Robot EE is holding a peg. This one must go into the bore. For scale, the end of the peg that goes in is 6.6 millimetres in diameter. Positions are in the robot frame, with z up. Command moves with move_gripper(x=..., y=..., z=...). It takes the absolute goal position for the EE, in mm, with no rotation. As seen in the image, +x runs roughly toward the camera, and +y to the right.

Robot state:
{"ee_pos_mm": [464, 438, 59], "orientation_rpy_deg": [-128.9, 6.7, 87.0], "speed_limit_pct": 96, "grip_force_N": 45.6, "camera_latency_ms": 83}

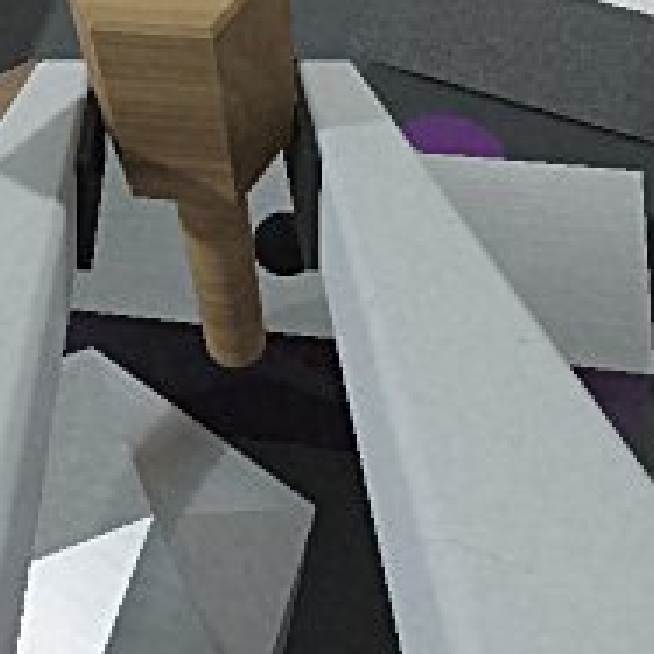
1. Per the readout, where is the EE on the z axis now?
59 mm
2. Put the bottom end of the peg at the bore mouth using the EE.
move_gripper(x=452, y=445, z=55)
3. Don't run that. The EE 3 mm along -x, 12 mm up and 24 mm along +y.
move_gripper(x=461, y=462, z=71)
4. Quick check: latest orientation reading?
[-128.9, 6.7, 87.0]
